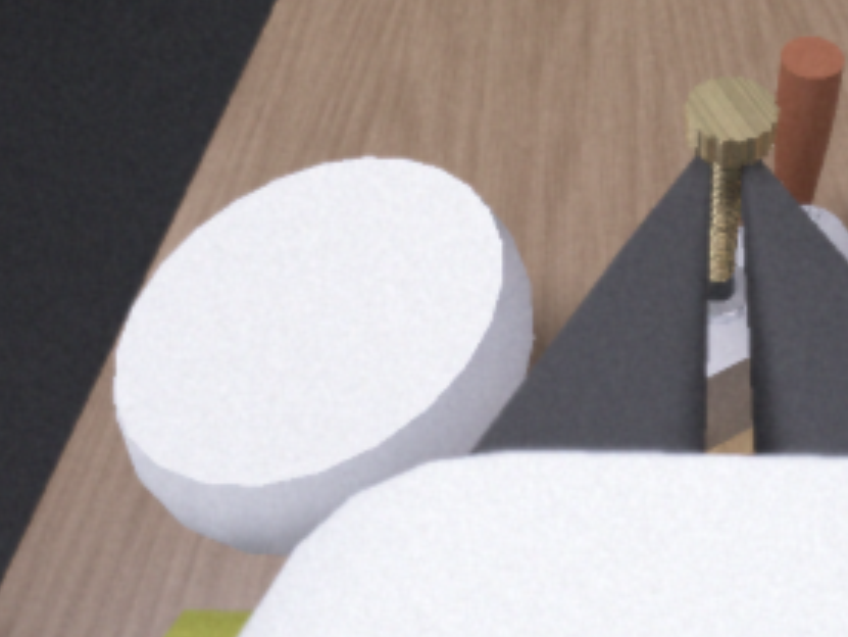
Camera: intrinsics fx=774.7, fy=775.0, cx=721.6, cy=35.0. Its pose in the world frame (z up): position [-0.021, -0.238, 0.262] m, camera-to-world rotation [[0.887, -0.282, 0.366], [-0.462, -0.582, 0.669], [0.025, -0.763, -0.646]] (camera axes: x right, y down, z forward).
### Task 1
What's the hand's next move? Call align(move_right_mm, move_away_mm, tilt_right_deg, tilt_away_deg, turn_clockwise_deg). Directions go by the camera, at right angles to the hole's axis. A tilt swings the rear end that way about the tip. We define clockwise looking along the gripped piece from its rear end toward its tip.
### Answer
align(-0.1, 0.1, -1, -2, 0)
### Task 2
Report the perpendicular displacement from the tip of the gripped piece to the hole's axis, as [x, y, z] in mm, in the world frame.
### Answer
[0.0, 0.2, 0.0]
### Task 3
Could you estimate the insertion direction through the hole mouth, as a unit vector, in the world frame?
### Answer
[0.00, 0.00, -1.00]
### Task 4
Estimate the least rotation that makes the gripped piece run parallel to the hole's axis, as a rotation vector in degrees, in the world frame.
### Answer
[1, -2, 0]
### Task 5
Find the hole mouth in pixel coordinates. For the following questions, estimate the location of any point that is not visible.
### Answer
(718, 285)
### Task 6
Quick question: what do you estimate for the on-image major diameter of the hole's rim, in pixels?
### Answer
37 px
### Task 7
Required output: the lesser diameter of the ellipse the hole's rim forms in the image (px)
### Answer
33 px
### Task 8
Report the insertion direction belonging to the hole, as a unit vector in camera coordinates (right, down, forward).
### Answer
[-0.02, 0.76, 0.65]
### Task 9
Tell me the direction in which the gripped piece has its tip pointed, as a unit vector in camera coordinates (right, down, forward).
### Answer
[-0.05, 0.78, 0.62]
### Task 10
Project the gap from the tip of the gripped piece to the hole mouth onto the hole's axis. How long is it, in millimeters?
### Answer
7.6 mm
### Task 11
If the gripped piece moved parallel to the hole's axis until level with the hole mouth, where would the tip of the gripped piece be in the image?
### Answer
(718, 285)
